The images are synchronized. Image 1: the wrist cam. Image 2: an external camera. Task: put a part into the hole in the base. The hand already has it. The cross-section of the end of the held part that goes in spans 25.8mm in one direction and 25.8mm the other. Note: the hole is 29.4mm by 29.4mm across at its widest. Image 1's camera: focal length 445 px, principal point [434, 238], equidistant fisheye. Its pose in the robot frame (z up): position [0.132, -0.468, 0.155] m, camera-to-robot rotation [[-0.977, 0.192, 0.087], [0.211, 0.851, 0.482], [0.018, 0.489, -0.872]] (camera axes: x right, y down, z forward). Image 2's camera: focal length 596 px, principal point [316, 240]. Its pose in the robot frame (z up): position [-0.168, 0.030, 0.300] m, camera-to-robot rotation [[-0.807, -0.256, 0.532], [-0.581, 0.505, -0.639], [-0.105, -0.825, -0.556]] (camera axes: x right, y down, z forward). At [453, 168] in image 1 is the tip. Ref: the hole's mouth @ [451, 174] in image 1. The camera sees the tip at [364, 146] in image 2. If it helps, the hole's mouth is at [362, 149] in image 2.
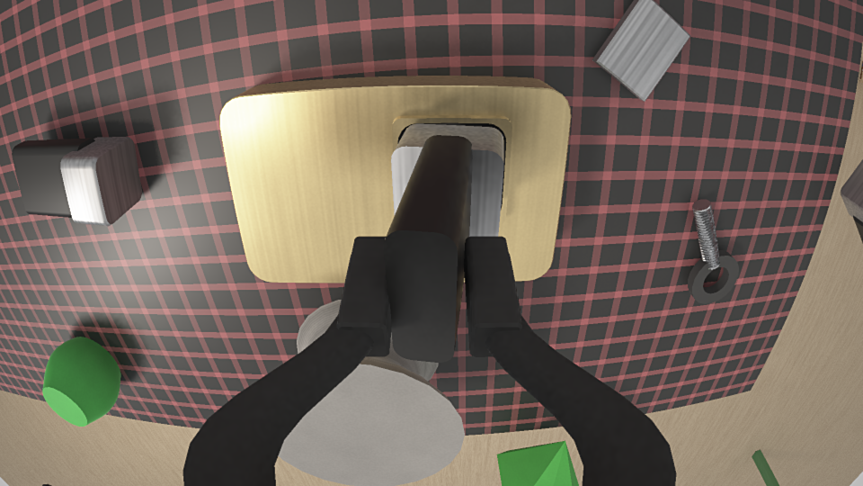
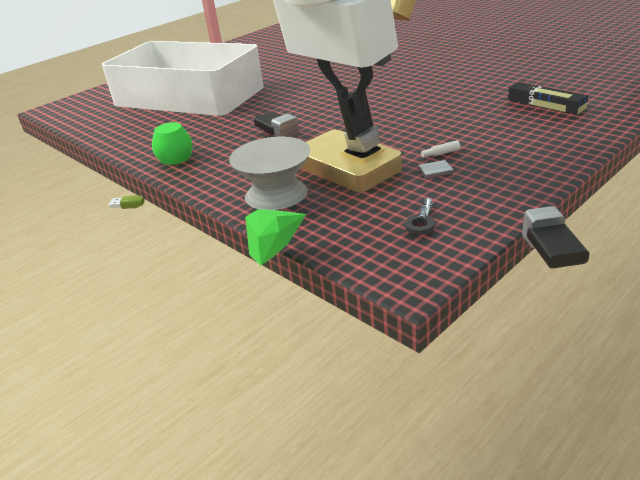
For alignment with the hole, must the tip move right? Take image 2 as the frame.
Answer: no
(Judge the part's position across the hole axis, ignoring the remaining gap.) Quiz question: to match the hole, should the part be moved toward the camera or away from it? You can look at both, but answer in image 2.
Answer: Toward it
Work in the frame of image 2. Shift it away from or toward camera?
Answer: Toward
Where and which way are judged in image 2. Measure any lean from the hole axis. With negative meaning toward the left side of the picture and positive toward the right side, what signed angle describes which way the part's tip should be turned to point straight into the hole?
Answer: -10°
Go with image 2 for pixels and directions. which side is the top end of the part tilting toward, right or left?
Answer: left
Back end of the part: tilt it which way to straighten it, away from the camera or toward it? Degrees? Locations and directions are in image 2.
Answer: Toward the camera, 3°
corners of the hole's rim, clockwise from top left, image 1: [397, 123], [507, 123], [501, 221], [400, 222]
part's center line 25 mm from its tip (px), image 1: [442, 216]
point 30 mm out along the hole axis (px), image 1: [459, 224]
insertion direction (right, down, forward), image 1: [-0.02, -0.49, 0.87]
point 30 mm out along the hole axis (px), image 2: [360, 121]
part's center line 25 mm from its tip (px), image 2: [358, 122]
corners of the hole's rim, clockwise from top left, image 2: [341, 151], [362, 140], [383, 148], [362, 159]
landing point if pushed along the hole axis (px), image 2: [364, 148]
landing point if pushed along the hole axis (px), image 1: [452, 165]
